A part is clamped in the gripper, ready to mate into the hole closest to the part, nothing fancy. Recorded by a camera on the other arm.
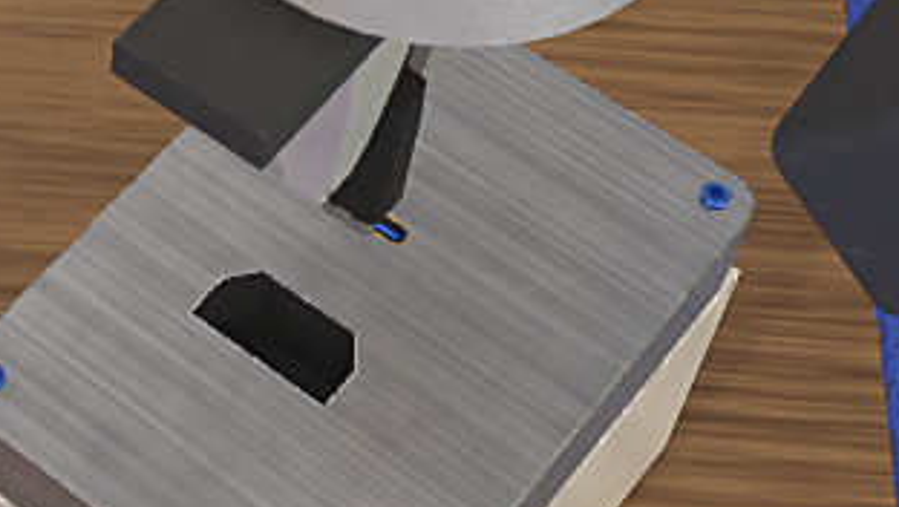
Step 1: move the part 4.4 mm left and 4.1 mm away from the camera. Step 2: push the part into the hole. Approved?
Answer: Not yet. That move goes the wrong way. Tilt the part's back end 2 degrees left, pivoting on its tip. Shift the part 4.4 mm right and 4.1 mm away from the camera. Then slide it straight in.
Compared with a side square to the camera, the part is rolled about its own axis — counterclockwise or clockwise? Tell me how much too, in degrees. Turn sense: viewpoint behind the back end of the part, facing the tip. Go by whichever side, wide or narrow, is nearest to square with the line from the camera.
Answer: Clockwise, 25 degrees
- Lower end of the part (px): (346, 218)
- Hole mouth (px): (379, 222)
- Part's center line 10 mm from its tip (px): (355, 176)
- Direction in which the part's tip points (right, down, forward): [-0.03, 0.54, 0.84]
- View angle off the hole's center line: 33 degrees
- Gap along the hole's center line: 6.3 mm
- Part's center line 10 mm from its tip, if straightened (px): (352, 177)
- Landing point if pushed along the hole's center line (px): (343, 242)
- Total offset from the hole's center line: 6.0 mm
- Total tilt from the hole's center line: 3 degrees
